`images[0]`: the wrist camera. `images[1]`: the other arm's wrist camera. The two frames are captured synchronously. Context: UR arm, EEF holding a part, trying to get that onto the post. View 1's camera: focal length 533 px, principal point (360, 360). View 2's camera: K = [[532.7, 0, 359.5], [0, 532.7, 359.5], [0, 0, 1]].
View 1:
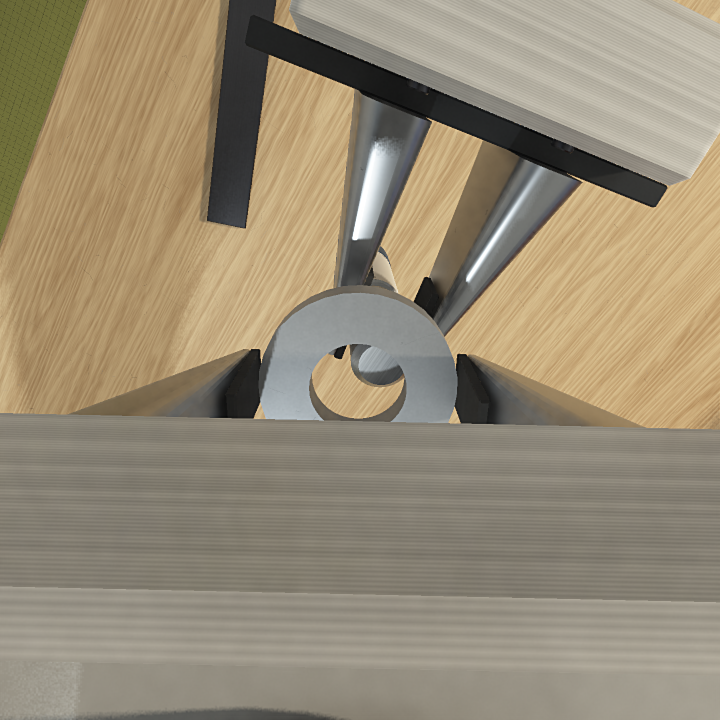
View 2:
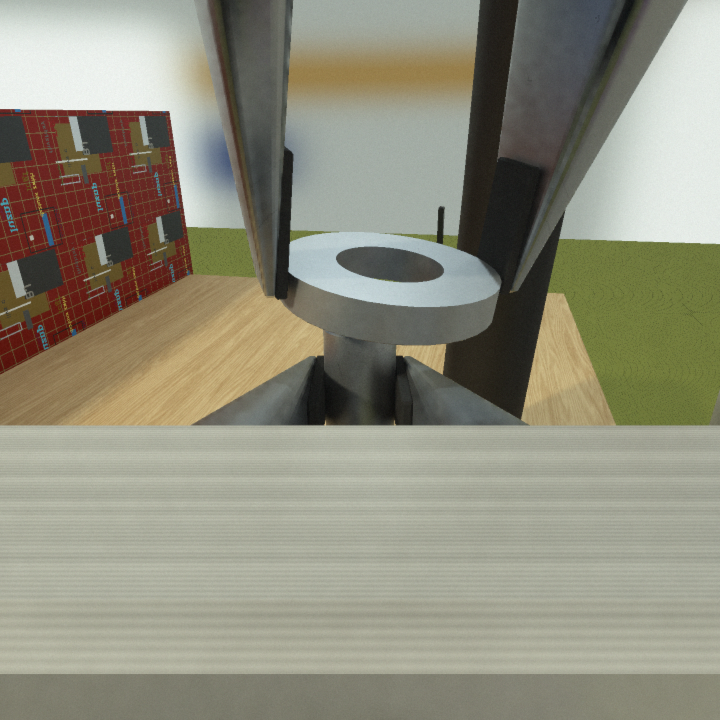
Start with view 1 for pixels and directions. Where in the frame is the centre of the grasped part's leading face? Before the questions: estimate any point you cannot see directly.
(358, 377)
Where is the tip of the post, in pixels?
(382, 364)
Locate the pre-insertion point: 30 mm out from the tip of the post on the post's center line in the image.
(394, 433)
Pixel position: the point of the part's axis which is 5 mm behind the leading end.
(358, 384)
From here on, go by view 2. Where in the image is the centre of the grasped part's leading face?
(385, 297)
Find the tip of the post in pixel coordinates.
(359, 318)
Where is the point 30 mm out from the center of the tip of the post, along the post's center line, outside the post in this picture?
(359, 178)
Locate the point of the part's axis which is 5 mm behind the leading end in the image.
(388, 276)
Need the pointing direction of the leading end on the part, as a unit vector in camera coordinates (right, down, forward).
[-0.10, 0.88, 0.47]
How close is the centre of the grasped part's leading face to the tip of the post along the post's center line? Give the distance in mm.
4.0 mm
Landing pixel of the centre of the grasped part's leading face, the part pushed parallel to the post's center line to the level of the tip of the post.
(385, 314)
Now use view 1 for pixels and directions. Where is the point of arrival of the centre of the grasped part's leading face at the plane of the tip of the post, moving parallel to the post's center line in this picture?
(357, 369)
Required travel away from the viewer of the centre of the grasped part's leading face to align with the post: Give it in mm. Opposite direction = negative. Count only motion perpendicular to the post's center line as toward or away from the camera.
-0.3
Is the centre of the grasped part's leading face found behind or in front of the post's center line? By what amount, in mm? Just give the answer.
Behind, 0.3 mm
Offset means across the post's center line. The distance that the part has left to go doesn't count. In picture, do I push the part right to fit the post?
Yes
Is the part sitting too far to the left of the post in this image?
Yes
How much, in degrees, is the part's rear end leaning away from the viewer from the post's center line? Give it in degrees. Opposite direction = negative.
-9
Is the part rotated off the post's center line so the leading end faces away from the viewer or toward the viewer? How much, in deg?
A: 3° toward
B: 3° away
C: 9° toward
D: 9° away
D
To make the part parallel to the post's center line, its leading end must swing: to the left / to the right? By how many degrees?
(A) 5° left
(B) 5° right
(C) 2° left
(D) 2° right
C
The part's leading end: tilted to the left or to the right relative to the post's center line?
Right
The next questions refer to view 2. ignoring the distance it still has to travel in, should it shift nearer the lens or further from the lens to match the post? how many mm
nearer the lens, 3.5 mm
